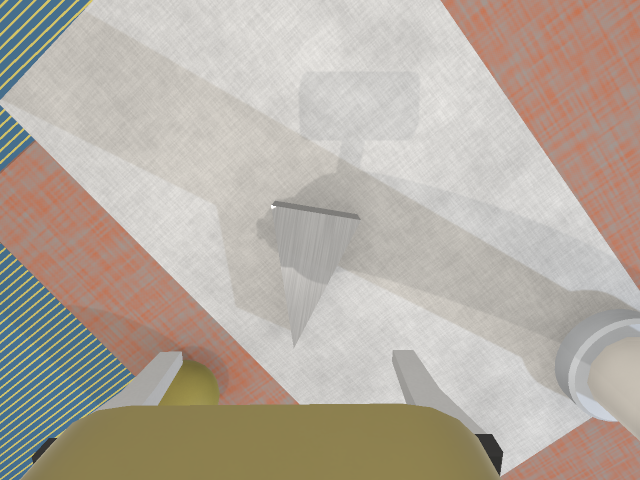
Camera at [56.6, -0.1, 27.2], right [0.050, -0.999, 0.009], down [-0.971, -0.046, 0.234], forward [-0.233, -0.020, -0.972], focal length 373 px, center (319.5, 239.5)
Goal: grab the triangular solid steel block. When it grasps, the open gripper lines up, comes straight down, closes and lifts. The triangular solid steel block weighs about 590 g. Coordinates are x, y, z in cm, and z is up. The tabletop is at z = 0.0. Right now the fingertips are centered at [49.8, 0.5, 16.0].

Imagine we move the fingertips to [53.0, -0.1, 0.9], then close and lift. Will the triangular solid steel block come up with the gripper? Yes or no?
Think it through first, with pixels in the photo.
Open fingertips: [263, 202] and [362, 202]
Their height above the table: 0.9 cm
Way in: clear.
The fingers overlap it by 1.5 cm from their tips.
They meet a corner or a slope.
That's too steep for friction to hold.
Answer: No

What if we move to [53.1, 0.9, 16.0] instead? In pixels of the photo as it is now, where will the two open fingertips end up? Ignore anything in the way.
[166, 263] and [390, 262]

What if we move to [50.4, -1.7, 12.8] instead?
[263, 306] and [432, 305]

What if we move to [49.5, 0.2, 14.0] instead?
[209, 336] and [390, 335]

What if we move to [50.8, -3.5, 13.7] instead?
[305, 308] and [484, 306]
